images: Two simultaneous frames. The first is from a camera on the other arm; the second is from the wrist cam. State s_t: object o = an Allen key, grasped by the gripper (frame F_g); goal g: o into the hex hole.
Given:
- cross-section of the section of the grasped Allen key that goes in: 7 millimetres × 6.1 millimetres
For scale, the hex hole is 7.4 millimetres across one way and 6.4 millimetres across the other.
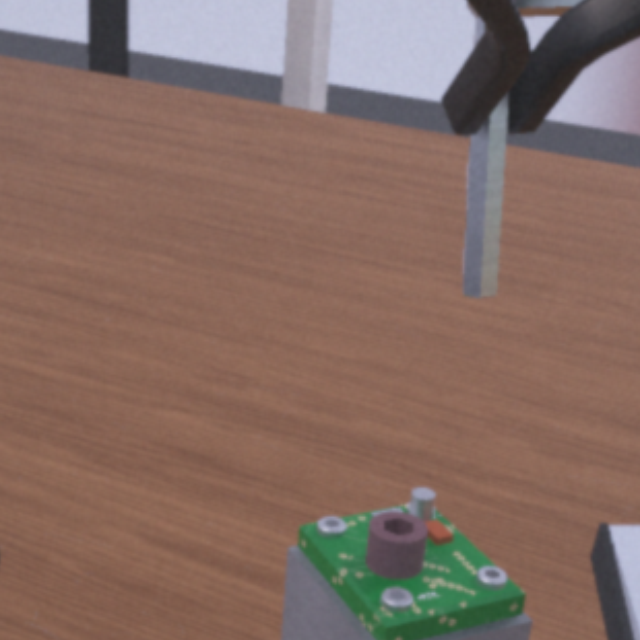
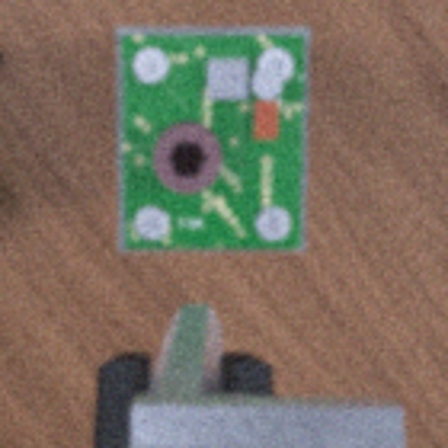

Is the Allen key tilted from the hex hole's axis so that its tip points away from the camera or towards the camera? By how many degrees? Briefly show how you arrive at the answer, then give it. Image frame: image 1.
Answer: Tip at (479, 294)
20 mm back along its center line: (485, 185)
If it were straight, that would be at (494, 187)
The difference has a component of 2.1 px away from the camera
At about 1.49 px/mm, that's 2.1 / 1.49 = 1.4 mm
Its tail end leans asin(1.4 / 20) = 4° that way, so its tip points towards the camera
So: Towards, 4 degrees
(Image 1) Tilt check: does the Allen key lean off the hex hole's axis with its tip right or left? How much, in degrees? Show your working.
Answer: Tip at (479, 294)
20 mm back along its center line: (485, 185)
If it were straight, that would be at (494, 187)
The difference has a component of 9.3 px left
At about 5.71 px/mm, that's 9.3 / 5.71 = 1.6 mm
Its tail end leans asin(1.6 / 20) = 5° that way, so its tip points right
So: Right, 5 degrees
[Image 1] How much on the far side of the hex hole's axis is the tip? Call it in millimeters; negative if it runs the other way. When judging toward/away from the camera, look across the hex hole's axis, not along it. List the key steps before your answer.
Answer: Tip at (479, 294), hex hole at (398, 526)
Gap along the axis ≈ 58.7 mm
Pushed straight in, it lands at (441, 561)
Its miss has a component of 28.4 px towards the camera
Scale that way ≈ 2.51 px/mm
Offset = 28.4 / 2.51 = 11.3 mm
So: -11.3
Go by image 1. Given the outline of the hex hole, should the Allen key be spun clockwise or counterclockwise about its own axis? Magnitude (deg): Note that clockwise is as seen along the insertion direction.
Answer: 0 degrees
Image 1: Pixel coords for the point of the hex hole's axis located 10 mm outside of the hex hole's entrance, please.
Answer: (403, 486)
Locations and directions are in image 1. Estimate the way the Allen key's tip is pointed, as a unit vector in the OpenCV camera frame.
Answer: [0.01, 0.92, 0.38]
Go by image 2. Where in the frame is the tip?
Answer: (195, 327)
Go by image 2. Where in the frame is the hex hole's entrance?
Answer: (187, 159)
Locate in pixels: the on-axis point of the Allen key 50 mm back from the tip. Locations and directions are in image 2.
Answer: (177, 431)
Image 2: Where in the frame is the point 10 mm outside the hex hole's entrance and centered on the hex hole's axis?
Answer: (186, 166)
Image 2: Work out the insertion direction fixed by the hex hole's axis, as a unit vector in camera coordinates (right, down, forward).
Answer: [0.01, -0.19, 0.98]
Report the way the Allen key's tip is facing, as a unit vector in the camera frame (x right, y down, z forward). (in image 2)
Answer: [0.04, -0.08, 1.00]
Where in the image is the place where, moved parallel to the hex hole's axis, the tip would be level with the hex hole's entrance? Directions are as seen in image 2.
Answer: (196, 239)
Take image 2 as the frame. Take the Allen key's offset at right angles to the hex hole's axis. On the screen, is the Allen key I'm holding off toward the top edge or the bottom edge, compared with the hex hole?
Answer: bottom
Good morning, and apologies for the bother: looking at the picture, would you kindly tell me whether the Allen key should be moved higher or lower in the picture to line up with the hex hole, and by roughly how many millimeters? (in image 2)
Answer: Higher, by 14.9 mm
